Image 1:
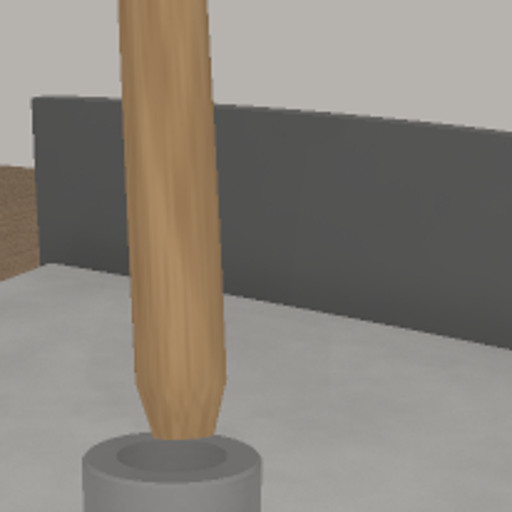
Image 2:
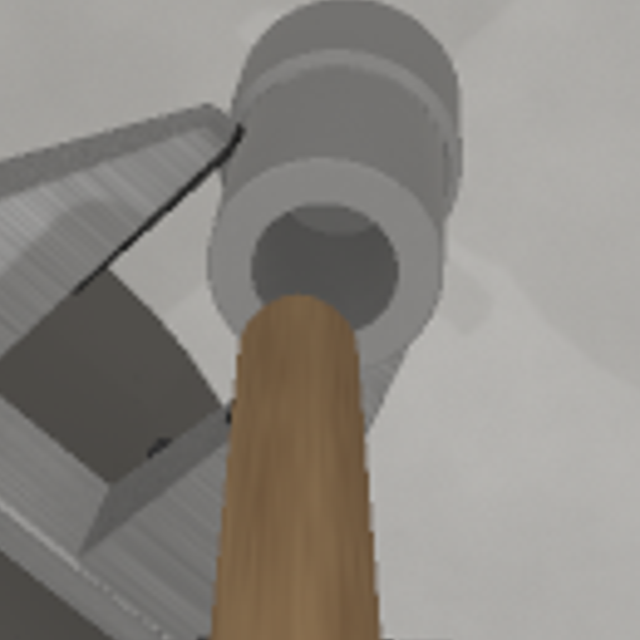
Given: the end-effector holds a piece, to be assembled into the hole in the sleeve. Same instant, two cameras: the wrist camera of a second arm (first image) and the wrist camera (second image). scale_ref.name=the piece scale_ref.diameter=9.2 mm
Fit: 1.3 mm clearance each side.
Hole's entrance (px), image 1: [172, 454]
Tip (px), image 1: [183, 435]
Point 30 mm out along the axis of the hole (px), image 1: [172, 167]
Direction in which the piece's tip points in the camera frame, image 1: [0.05, 1.00, 0.07]
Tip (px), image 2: [298, 331]
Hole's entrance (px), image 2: [324, 271]
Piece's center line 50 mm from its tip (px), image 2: [295, 614]
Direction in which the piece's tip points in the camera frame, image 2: [0.02, -0.25, 0.97]
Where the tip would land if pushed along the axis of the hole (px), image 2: [301, 312]
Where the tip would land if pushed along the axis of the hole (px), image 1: [183, 466]

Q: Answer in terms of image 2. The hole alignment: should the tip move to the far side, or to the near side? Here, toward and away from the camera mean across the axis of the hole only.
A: Near side

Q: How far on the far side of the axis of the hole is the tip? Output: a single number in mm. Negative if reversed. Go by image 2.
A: +4

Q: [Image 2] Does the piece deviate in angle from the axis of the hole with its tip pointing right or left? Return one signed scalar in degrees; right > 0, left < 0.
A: -3

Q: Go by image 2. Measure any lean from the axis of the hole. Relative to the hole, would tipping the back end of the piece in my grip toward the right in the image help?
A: No

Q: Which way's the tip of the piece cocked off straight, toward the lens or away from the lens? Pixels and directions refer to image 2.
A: Away

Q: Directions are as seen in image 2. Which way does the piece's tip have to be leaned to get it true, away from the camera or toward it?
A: Toward
